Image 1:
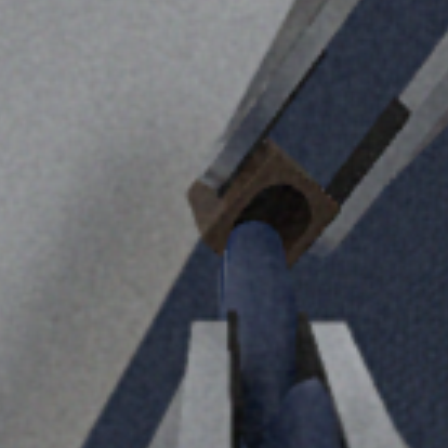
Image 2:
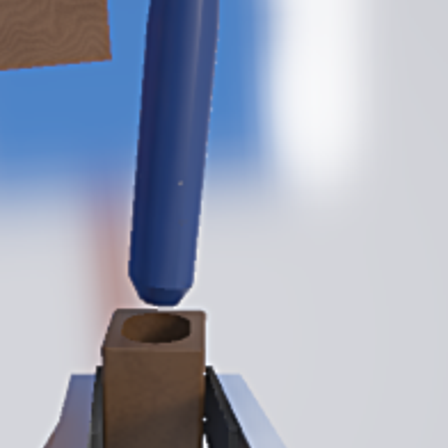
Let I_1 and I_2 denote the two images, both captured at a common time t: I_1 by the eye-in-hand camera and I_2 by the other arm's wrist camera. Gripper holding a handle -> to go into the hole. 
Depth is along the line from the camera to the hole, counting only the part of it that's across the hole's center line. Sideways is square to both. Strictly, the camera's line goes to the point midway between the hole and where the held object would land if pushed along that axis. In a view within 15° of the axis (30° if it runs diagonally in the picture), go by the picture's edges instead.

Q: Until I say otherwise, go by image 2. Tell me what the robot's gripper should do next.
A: Swing the handle's tail end 5° left and 3° towards the camera, pivoting on its leading end. Roll it 25° clockwise, as seen from its tail end. Move the handle 6.4 mm towards the camera. Then slide it straight in.
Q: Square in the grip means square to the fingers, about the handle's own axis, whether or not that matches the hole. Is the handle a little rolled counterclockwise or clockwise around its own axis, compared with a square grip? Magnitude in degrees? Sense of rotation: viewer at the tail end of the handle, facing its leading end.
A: clockwise, 16°
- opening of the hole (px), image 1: (271, 224)
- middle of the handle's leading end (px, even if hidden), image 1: (250, 254)
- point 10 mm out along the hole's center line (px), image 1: (279, 236)
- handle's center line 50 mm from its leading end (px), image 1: (259, 336)
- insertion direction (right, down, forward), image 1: [-0.06, -0.24, 0.97]
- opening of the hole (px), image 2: (156, 327)
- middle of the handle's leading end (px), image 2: (158, 300)
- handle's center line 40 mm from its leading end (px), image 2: (178, 63)
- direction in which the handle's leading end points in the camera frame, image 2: [-0.07, 0.95, 0.29]
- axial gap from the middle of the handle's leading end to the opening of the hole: 2.7 mm
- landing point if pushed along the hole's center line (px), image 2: (158, 315)
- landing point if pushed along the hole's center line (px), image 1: (248, 251)
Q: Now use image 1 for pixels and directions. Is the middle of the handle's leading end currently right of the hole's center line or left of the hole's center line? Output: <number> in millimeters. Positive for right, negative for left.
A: -6.0
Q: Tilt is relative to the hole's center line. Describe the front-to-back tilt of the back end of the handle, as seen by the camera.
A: Leaning toward the camera
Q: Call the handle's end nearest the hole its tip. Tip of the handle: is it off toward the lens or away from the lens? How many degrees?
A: Away from the lens, 3°
